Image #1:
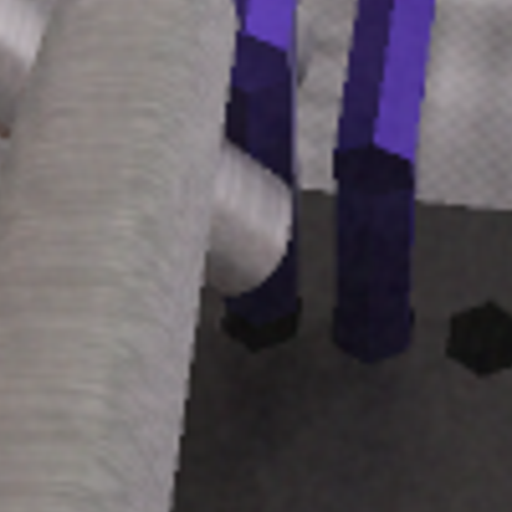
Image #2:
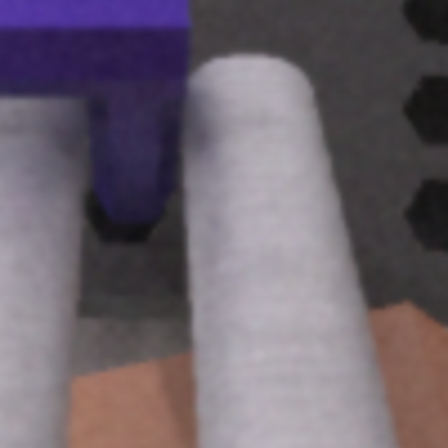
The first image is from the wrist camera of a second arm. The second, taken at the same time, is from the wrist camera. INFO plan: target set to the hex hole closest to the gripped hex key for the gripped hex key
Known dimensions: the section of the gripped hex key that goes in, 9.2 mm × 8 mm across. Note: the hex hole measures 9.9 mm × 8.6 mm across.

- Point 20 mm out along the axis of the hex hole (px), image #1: (256, 214)
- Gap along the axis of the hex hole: 6.2 mm
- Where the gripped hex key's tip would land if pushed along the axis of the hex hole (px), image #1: (263, 322)
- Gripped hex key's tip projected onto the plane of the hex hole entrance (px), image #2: (134, 203)
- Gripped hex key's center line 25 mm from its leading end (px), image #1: (257, 163)
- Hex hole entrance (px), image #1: (260, 313)
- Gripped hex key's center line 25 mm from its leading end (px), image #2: (134, 123)
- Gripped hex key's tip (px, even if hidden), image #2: (134, 189)
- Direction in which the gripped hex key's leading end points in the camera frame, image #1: [-0.02, 0.63, 0.78]
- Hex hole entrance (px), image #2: (124, 207)
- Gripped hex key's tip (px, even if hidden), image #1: (262, 293)

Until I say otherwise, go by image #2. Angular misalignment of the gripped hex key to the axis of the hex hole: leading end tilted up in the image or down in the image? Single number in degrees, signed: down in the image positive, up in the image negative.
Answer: 0
